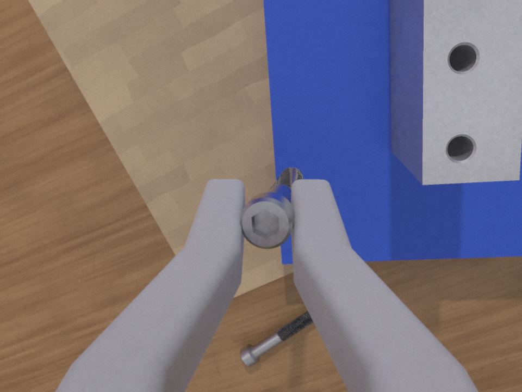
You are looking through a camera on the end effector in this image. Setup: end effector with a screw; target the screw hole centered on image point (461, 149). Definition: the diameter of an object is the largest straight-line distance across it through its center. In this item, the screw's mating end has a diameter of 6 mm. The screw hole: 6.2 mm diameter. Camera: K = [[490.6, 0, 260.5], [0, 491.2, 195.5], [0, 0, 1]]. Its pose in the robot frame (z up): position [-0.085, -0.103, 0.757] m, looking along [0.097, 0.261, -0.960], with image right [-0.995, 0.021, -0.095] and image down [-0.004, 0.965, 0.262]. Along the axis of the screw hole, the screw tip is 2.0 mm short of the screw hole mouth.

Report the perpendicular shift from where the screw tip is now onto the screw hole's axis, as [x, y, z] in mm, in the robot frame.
[-42.1, -7.0, 0.0]
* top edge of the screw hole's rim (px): (462, 136)
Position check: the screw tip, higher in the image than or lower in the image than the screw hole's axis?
lower
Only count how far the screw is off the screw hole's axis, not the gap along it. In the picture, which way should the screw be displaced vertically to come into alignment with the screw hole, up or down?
Up
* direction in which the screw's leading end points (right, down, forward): [0.16, -0.22, 0.96]
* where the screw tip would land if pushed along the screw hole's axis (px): (292, 176)
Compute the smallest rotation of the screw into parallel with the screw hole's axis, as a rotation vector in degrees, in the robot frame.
[-3, -4, 0]
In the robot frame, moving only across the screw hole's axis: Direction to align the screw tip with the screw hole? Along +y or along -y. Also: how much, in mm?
7.0 mm -y
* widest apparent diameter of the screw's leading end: 23 px
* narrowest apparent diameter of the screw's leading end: 22 px
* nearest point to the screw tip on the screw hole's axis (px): (463, 150)
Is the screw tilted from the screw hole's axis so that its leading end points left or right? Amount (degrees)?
4° right
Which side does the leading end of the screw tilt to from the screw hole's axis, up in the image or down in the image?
down
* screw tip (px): (291, 178)
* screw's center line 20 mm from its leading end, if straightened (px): (288, 199)
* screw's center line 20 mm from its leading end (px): (282, 194)
